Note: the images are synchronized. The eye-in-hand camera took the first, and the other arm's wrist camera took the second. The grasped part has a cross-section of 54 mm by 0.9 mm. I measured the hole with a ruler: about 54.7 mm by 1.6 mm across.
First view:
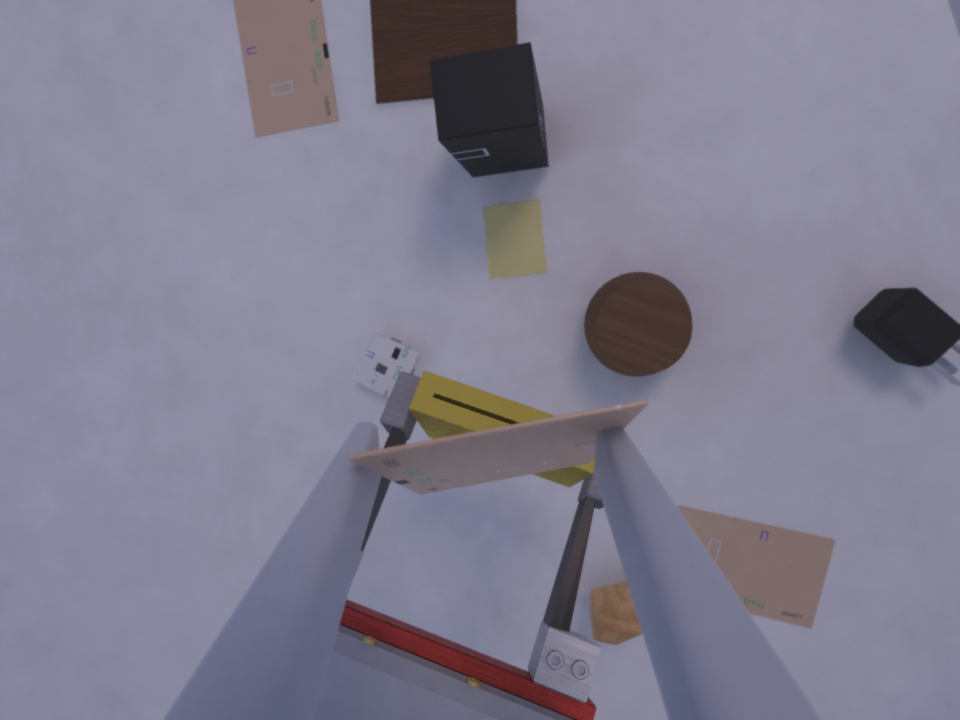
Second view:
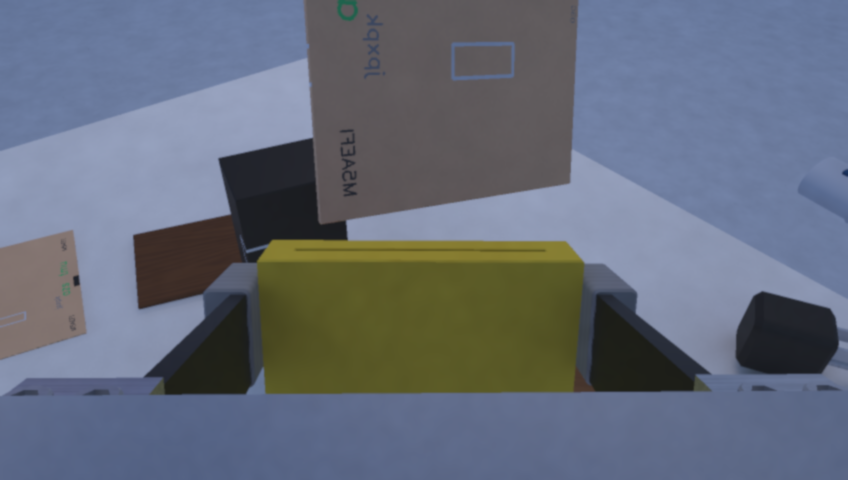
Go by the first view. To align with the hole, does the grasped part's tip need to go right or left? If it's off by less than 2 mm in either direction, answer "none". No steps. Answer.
none
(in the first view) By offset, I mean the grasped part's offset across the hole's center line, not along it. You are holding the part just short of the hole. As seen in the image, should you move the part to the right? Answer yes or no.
Yes
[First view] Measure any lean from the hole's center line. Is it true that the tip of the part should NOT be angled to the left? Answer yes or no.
no
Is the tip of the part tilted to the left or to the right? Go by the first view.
The tip is tilted to the right.
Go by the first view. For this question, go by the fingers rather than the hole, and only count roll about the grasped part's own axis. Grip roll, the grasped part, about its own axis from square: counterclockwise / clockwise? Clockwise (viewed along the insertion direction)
Counterclockwise
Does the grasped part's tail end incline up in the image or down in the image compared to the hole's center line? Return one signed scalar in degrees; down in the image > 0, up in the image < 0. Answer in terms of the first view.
-1
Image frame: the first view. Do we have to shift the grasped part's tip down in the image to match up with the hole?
No
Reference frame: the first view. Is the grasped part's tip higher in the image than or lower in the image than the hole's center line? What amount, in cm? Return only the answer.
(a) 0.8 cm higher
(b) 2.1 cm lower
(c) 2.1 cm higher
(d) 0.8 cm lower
b
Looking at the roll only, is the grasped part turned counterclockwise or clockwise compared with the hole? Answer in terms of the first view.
Counterclockwise
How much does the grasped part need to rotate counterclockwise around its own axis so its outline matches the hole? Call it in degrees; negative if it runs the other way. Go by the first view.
-30
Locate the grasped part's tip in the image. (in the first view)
(504, 477)
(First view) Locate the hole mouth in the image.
(506, 420)
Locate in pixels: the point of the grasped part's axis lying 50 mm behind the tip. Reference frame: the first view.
(501, 456)
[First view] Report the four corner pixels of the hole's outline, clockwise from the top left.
(436, 393), (579, 443), (578, 448), (434, 397)
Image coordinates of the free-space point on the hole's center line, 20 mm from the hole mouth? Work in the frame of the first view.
(507, 409)
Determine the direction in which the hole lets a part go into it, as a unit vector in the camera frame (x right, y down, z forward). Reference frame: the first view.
[0.02, 0.28, 0.96]
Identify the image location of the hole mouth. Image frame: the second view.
(421, 249)
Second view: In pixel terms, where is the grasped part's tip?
(459, 201)
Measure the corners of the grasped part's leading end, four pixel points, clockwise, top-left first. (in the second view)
(326, 222), (562, 184), (565, 184), (329, 223)
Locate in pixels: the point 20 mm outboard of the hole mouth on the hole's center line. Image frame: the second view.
(422, 158)
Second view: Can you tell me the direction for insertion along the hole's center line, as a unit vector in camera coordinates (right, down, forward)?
[-0.01, 0.96, 0.28]
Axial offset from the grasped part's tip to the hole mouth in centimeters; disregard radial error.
1.5 cm
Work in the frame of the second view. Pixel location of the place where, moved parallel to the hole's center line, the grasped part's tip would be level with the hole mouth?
(456, 281)
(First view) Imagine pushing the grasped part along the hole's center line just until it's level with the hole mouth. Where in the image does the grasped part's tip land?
(503, 481)
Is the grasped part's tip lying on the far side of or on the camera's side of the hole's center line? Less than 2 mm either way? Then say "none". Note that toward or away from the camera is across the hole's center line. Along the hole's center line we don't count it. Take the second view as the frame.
Camera's side
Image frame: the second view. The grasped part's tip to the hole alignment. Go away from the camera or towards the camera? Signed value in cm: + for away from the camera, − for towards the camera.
+2.0
